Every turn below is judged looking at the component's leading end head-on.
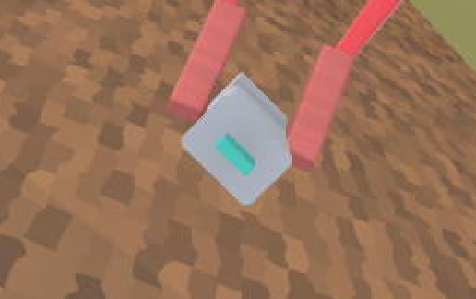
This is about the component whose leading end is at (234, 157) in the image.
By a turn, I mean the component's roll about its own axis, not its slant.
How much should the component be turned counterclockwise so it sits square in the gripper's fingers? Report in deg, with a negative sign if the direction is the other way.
21.2
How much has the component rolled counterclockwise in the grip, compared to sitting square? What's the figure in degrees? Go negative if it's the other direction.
-21.2
